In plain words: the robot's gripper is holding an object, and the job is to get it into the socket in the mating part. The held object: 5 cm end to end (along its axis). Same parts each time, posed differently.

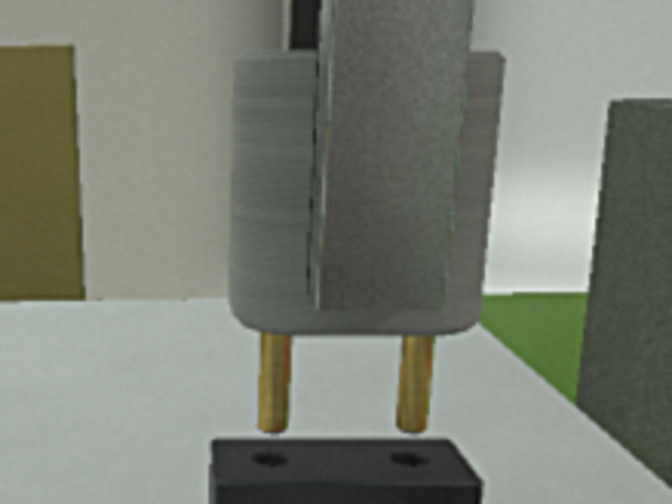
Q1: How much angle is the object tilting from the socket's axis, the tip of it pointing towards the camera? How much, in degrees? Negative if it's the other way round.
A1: 0
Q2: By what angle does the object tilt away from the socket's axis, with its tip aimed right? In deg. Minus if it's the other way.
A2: 0
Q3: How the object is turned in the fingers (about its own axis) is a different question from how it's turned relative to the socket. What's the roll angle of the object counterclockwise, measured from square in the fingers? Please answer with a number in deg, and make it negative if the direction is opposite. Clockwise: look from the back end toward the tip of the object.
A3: 0
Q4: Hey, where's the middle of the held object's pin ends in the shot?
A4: x=341, y=430
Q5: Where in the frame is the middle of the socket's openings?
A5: x=340, y=458

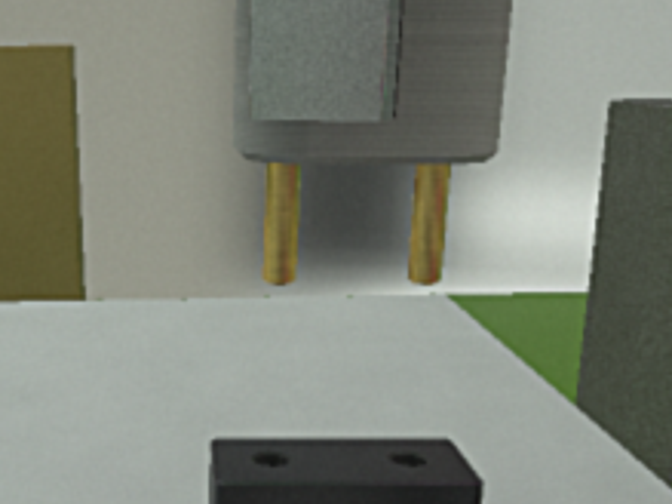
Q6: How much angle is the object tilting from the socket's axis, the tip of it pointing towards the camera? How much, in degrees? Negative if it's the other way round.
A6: 0
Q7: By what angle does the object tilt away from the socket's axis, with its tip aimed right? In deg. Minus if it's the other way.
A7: 0
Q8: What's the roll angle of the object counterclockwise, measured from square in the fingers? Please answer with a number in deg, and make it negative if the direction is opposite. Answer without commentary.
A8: 23
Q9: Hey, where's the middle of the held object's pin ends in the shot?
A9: x=351, y=282
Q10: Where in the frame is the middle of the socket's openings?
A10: x=340, y=458

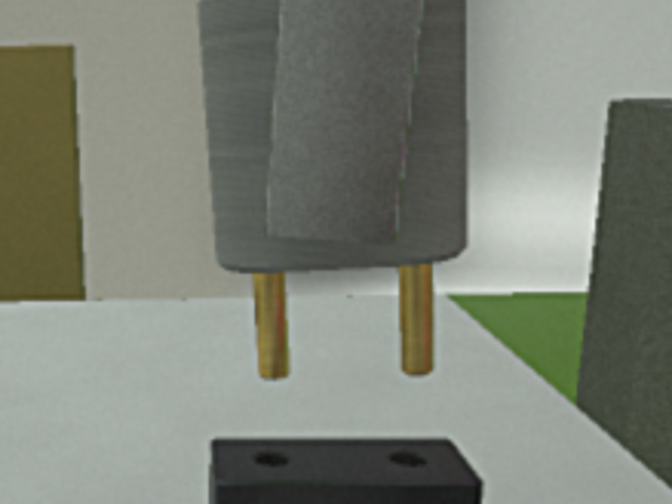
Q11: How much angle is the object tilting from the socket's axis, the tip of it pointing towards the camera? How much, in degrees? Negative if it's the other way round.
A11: 1
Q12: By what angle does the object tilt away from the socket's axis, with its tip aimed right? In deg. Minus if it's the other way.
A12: 5
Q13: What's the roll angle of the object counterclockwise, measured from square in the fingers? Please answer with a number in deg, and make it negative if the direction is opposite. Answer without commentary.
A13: 0
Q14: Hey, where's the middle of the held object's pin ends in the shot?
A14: x=345, y=374
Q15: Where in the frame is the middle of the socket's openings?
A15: x=340, y=458

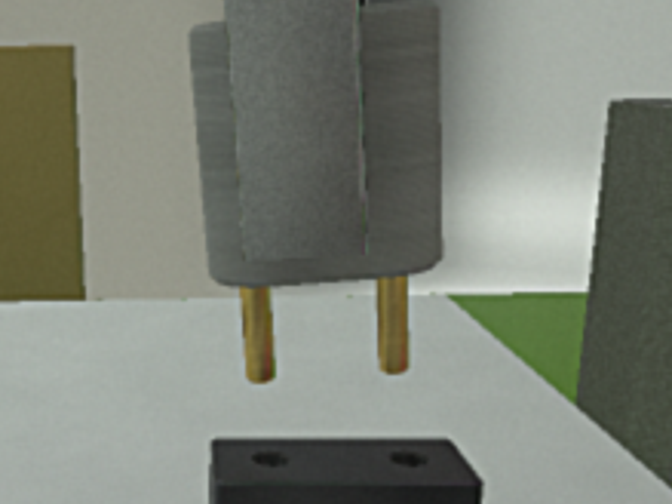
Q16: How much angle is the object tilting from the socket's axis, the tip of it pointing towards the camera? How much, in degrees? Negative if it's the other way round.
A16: -1
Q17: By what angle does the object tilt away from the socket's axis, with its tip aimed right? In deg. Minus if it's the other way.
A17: 6
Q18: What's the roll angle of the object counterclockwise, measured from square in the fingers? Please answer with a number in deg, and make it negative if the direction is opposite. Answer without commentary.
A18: 9
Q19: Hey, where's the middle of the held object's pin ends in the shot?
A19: x=327, y=375
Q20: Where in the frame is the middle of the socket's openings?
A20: x=340, y=458

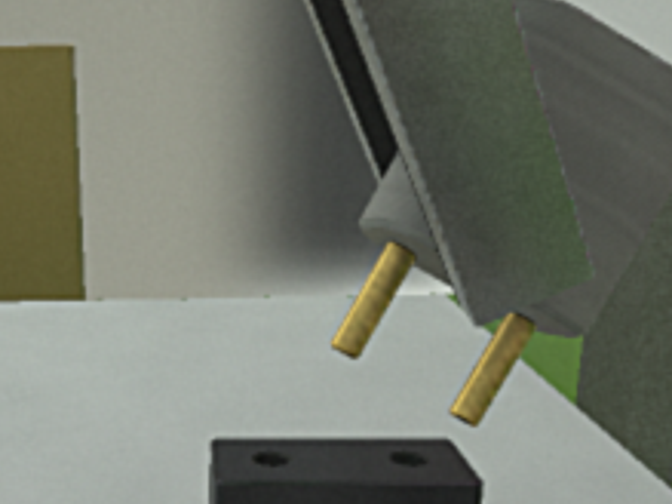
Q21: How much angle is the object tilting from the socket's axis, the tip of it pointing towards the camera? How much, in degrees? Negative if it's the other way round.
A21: 18
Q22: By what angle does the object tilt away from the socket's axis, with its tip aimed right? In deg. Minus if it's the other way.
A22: -26
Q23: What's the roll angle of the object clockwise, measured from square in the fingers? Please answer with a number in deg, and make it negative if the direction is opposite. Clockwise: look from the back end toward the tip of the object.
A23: 10
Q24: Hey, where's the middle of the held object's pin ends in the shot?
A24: x=402, y=387
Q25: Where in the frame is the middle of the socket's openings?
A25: x=340, y=458
